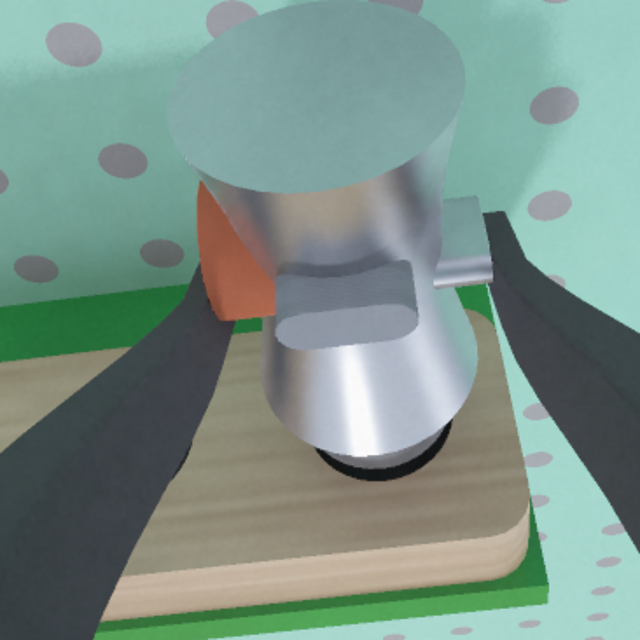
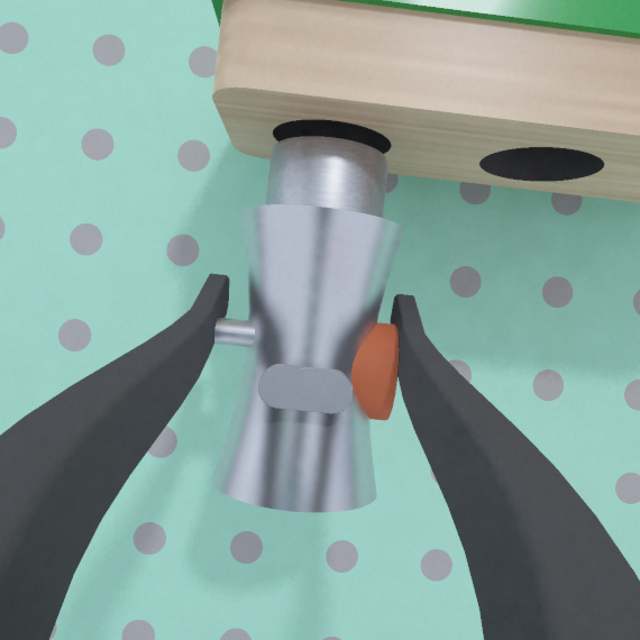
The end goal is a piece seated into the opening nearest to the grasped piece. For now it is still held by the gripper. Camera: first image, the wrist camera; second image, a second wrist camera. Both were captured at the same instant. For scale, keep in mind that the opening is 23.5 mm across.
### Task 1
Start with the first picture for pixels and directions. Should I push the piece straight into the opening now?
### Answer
Yes. It's lined up and straight, so push it straight in.
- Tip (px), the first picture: (377, 403)
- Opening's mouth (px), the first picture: (379, 412)
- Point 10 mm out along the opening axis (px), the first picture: (372, 377)
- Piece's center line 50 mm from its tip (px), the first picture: (333, 180)
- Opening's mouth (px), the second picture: (331, 141)
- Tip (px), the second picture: (330, 155)
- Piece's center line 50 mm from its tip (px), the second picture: (303, 408)
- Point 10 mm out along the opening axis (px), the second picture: (326, 191)
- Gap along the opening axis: 3 mm
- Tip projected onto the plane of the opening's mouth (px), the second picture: (331, 141)
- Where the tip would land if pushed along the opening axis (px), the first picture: (379, 412)
